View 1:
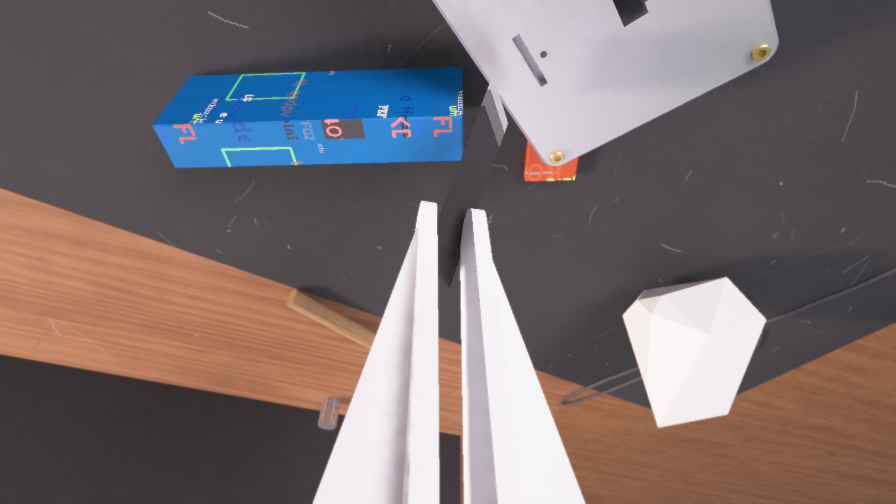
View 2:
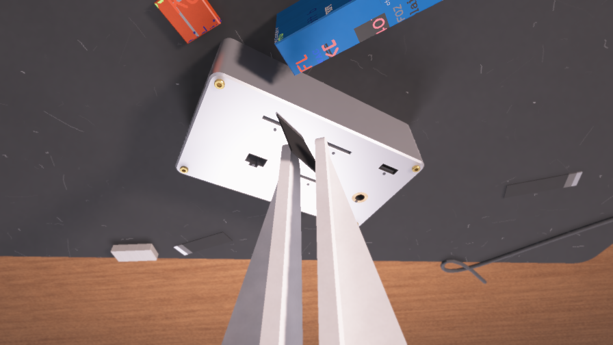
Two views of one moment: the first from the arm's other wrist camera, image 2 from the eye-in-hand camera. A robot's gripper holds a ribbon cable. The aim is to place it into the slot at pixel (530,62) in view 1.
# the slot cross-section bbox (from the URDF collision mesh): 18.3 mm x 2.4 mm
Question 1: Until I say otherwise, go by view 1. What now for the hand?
Tilt the ribbon cable's back end 21° to the right and 12° nearer to the camera, pivoting on its tip. Twist it 19° anticlockwise, as seen from its back end. Shift the ribbon cable 10.8 mm to the right and 3.7 mm nearer to the camera. Then slide it straight in.
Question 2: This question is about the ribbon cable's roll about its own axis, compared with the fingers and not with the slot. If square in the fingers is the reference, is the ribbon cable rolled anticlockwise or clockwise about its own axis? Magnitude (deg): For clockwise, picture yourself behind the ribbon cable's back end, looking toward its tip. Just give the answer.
Anticlockwise, 31°
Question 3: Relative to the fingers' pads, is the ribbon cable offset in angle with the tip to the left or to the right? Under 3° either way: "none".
Right
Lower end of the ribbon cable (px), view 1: (499, 102)
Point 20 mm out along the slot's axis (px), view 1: (537, 95)
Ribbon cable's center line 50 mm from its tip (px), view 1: (447, 246)
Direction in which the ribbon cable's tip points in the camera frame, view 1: [0.31, -0.85, 0.42]
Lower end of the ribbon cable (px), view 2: (288, 123)
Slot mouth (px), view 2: (278, 123)
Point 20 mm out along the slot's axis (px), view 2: (277, 148)
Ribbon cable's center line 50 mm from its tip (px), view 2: (305, 159)
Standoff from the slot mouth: 12.9 mm
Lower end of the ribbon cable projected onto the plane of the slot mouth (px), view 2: (288, 108)
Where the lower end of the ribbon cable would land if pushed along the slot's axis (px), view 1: (497, 81)
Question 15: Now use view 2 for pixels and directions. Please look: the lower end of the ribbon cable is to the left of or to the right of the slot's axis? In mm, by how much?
Right, 5.2 mm
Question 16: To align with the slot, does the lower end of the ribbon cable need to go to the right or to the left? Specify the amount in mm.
Left, 5.2 mm
